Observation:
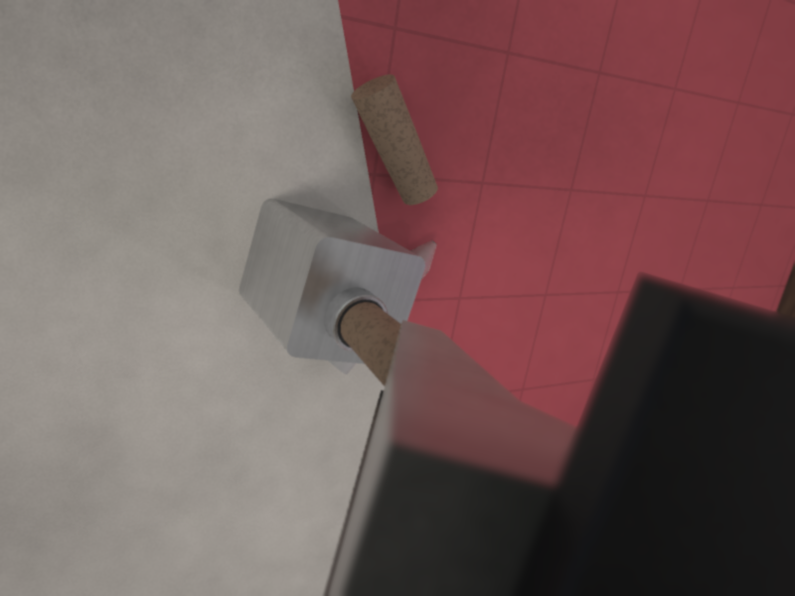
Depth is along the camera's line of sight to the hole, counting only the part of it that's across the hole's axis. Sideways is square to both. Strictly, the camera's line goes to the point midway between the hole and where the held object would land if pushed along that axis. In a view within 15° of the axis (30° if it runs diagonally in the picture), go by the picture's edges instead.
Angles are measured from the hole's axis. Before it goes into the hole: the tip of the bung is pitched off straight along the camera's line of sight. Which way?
Away from the lens
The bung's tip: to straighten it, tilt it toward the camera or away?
Toward, by 2°.
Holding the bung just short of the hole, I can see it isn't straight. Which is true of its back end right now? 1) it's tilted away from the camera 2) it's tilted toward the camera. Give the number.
2
